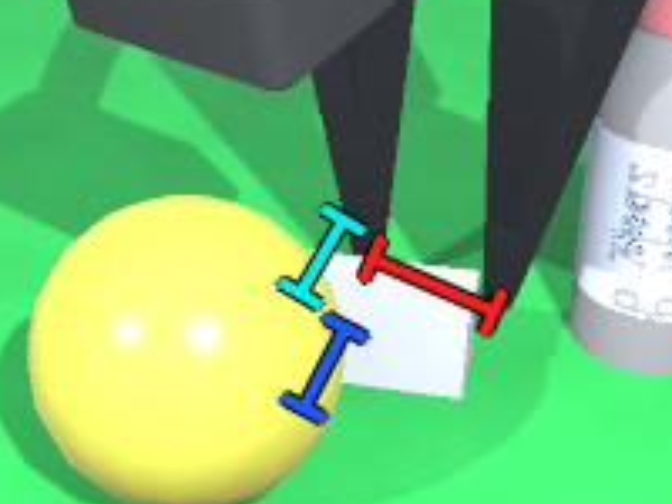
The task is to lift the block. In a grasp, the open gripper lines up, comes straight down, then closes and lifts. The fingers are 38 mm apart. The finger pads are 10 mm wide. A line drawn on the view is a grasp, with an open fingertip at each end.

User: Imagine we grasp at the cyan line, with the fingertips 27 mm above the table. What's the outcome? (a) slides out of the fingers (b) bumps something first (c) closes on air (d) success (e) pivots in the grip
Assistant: c
